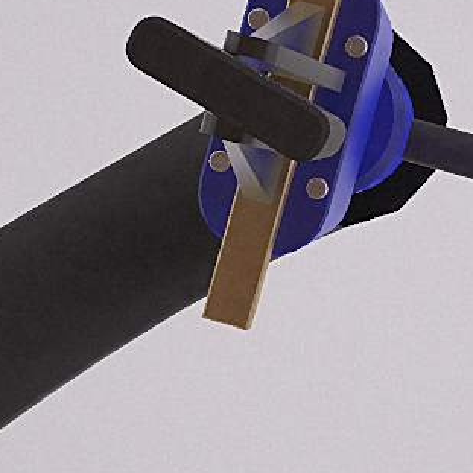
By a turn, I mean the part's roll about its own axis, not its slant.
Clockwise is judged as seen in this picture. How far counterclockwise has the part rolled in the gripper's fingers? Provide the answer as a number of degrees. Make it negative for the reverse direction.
-15

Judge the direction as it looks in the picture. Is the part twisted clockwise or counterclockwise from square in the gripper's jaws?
clockwise
